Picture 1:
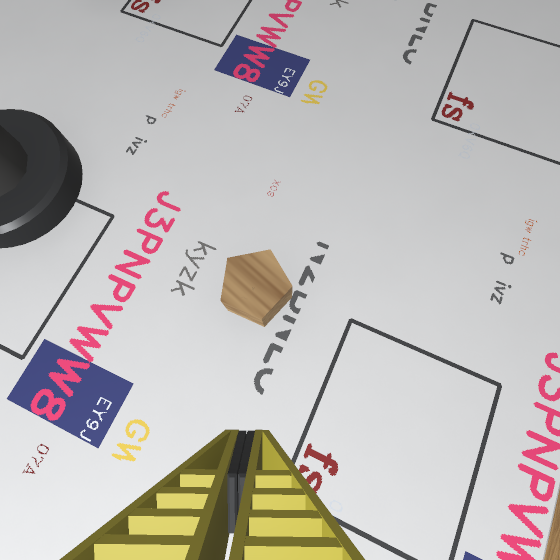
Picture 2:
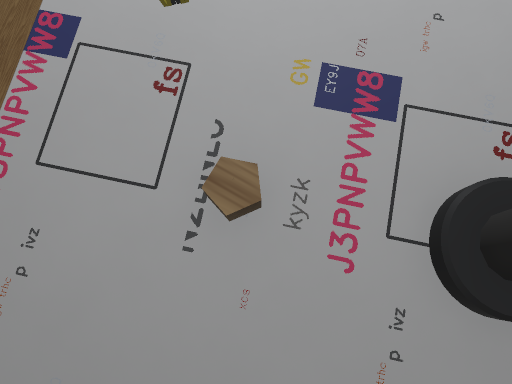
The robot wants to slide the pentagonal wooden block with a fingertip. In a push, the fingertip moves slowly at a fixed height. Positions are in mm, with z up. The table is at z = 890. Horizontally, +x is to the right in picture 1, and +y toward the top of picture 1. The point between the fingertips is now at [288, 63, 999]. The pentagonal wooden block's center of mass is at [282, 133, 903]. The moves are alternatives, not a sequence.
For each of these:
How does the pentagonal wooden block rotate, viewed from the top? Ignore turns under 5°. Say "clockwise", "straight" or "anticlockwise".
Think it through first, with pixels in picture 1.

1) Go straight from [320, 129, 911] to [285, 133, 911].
Center of mass: [256, 288]
Path: [327, 291] to [260, 284]
The line of the push goes through the center of mass.
That leaves almost no lever to turn it.
Answer: straight

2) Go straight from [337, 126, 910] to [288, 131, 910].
Center of mass: [256, 288]
Path: [359, 296] to [267, 288]
Looking along the push, its line passes 1 mm left of the center of mass.
That leaves almost no lever to turn it.
Answer: straight

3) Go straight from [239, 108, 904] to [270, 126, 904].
Center of mass: [256, 288]
Path: [175, 332] to [233, 300]
The line of the push goes through the center of mass.
That leaves almost no lever to turn it.
Answer: straight
